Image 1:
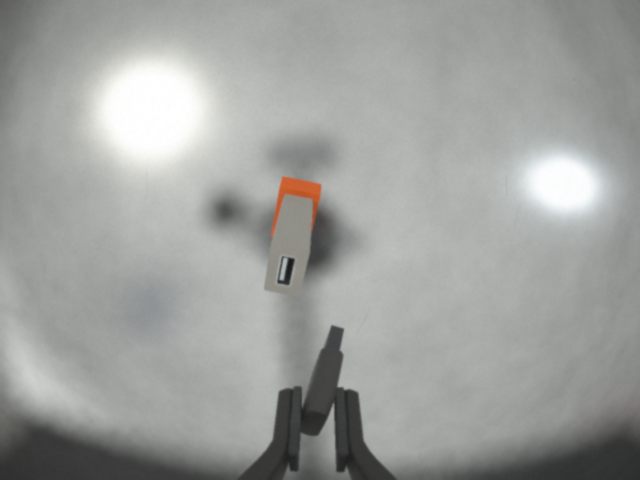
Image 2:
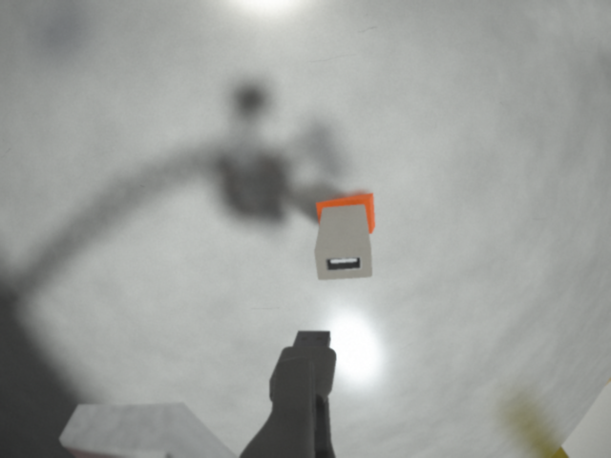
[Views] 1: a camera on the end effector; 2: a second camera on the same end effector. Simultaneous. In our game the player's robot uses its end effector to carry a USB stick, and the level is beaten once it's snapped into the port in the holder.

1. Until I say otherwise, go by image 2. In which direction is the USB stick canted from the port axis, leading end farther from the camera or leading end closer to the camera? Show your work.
If it were straight, the USB stick would be seen about 44° from end-on
It's seen about 35° from end-on
Its tail end leans 44 - 35 = 9° closer to the camera, so its leading end points farther from the camera
Final answer: farther
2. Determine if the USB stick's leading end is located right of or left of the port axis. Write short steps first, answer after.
Leading end at (314, 335), port at (343, 263)
Gap along the axis ≈ 16.9 mm
Pushed straight in, it lands at (318, 306)
Its miss has a component of 21.3 px left
Scale that way ≈ 2.57 px/mm
Offset = 21.3 / 2.57 = 8.3 mm
Final answer: left
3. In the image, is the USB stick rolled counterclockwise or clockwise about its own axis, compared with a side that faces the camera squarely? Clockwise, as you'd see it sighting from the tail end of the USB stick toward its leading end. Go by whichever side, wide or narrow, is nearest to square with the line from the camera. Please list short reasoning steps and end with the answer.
Across its leading end, its midline runs from (298, 335) to (330, 335)
Square to the camera, that would run from (298, 331) to (330, 339)
So it's rolled about 18° counterclockwise
Final answer: counterclockwise
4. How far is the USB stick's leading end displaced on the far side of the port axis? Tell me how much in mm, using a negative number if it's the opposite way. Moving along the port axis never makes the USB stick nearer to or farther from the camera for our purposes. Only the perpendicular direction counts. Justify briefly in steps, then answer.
Image 2: leading end at (314, 335), port at (343, 263)
Image 1: leading end at (333, 337), port at (285, 271)
Let g be the gap along the axis, d the offset away from image 2's camera, and s the offset to the right in image 2
s ≈ -8.3 mm
In image 2 it looks 26.6 mm out along the axis: 0.52 g + 0.85 d + 0.06 s = 26.6
In image 1 it looks 19.5 mm across the axis (right is positive): 0.98 d + 0.19 s = 19.5
Solving: g = 17.0 mm, d = 21.5 mm
Final answer: 21.5
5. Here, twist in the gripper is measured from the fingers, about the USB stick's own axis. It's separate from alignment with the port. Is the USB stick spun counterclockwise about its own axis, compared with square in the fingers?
no
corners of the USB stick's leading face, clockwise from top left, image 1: (331, 324), (344, 328), (335, 350), (323, 346)
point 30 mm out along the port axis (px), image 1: (276, 332)
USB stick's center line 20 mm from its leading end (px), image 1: (322, 384)
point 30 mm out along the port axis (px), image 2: (342, 316)
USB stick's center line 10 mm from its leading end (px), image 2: (310, 351)
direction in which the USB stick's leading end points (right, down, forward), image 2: [0.19, -0.25, 0.95]
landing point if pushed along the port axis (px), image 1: (332, 305)
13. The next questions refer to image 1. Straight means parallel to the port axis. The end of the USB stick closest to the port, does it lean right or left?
It leans right.
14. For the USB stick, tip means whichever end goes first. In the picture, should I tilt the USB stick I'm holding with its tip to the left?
Yes
